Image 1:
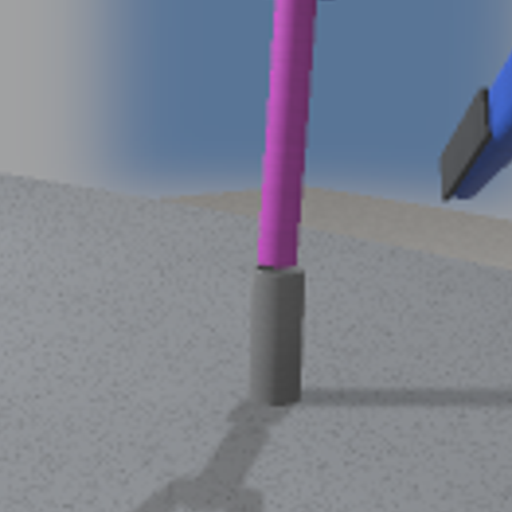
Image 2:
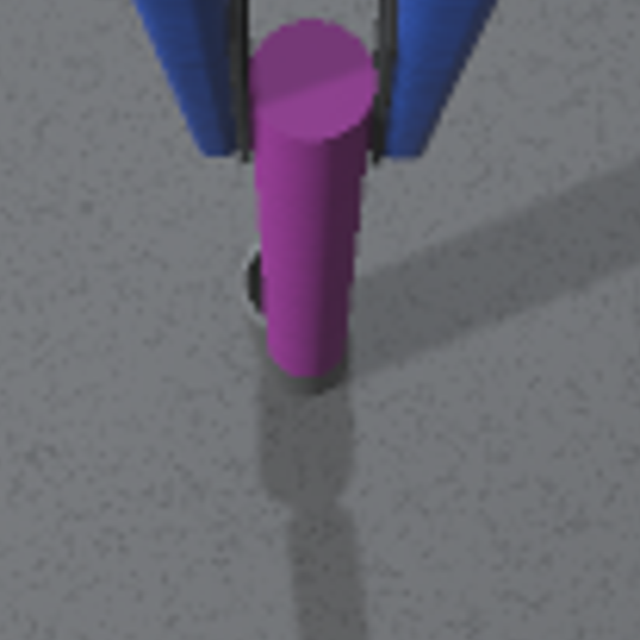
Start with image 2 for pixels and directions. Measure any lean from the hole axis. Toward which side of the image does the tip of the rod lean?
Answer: Left
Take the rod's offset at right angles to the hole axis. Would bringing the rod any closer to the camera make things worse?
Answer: Yes
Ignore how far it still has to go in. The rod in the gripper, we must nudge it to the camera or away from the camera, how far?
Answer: Away from the camera, 10 mm.
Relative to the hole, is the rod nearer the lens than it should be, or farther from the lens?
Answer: Nearer
